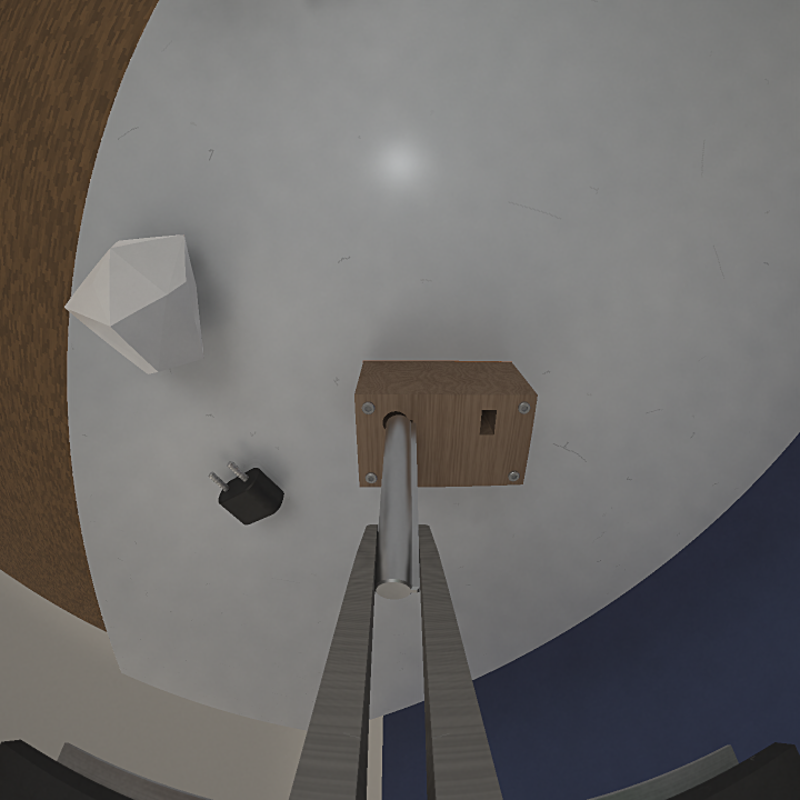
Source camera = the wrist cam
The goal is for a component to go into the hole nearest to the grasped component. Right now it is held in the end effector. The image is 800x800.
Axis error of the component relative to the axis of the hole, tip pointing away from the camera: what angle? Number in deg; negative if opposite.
-8

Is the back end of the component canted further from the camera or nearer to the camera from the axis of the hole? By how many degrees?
further, 8°

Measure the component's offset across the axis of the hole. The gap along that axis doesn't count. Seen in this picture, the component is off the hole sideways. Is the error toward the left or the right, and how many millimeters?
Toward the right, 1.3 mm

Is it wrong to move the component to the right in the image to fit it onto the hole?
Yes

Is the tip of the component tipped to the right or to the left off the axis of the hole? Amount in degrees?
right, 1°
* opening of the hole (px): (395, 423)
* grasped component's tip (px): (398, 424)
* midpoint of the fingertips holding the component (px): (397, 529)
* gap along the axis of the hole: 2.3 mm
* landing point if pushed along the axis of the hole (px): (398, 422)
